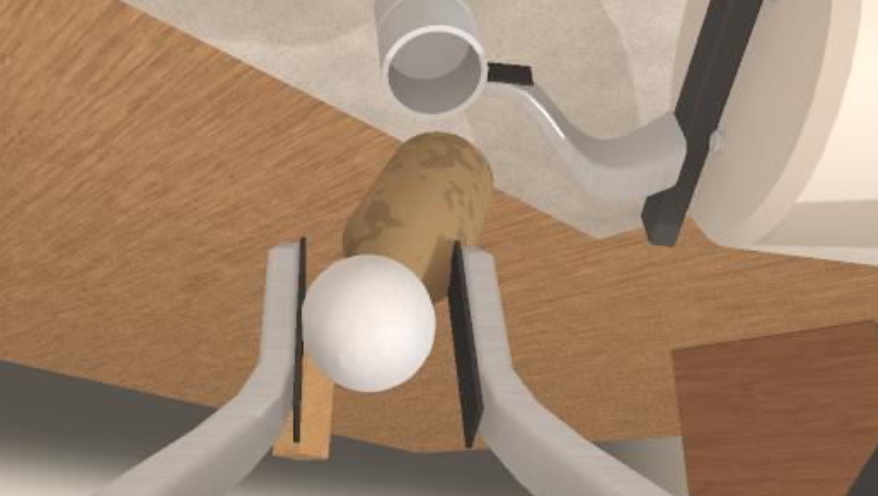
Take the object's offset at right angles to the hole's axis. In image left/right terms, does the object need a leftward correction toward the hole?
No
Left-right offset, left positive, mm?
3 mm
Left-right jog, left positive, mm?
-3 mm
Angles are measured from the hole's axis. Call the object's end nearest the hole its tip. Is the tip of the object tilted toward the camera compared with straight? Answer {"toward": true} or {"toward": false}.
{"toward": false}
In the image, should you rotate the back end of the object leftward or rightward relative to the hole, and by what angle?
Rightward, 14.8°
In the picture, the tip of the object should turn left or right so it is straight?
left
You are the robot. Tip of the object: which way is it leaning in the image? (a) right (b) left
a
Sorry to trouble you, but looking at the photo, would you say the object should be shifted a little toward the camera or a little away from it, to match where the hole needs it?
toward
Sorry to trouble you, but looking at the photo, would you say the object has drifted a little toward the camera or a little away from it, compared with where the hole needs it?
away
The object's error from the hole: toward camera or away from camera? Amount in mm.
Away from camera, 3 mm.
